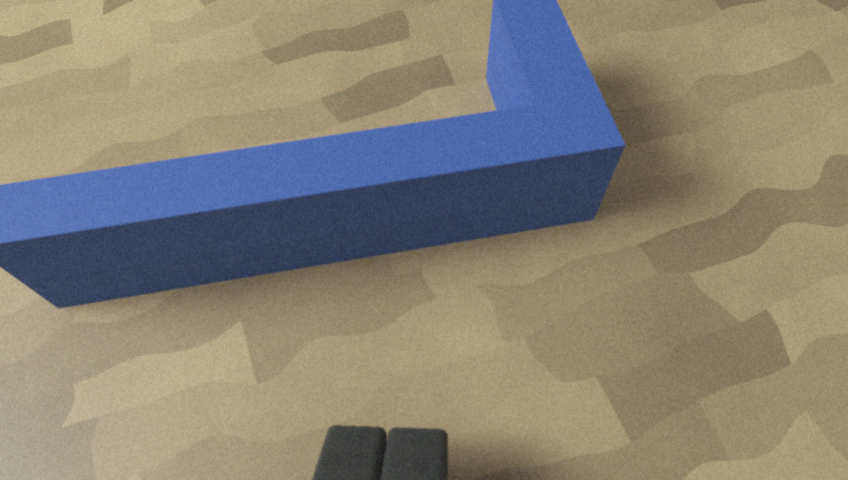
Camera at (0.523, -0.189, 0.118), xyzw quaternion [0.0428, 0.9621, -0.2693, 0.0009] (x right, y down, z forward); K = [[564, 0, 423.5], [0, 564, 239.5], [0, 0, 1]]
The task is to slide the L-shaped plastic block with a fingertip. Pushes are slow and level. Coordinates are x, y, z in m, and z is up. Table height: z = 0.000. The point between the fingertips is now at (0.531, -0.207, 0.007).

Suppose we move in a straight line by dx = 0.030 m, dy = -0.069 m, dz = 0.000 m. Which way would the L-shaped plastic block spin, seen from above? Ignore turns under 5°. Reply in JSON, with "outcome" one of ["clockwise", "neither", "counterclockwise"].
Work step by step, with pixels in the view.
The push goes from (388, 470) to (251, 182).
In the view, it goes mostly up.
The center of mass is at (376, 174). Projected to the push's height, it's at (379, 191).
The push's line passes left of the center of mass.
Pushing up, left of the center of mass, turns it clockwise.
Answer: {"outcome": "clockwise"}
